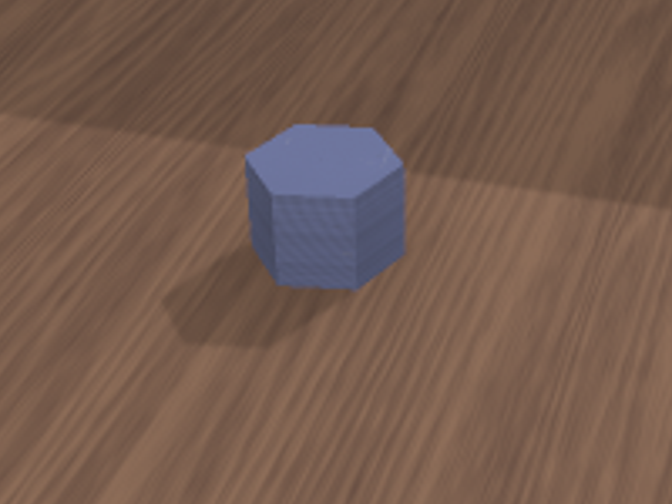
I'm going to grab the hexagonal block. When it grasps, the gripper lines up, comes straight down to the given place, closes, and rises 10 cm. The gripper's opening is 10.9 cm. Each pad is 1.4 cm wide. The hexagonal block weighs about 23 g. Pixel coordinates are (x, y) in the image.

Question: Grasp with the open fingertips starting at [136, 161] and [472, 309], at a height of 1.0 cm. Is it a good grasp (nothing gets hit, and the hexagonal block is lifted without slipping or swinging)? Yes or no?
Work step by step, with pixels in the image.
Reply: Way in: clear.
The fingers overlap it by 1.6 cm from their tips.
Width at the pads: 3.3 cm
Once gripped, the pads press on it head-on.
Weight: about 23 g
Center of mass: [326, 205], 1.1 cm horizontally from the middle of where it's gripped
The pads can hold that.
Answer: Yes
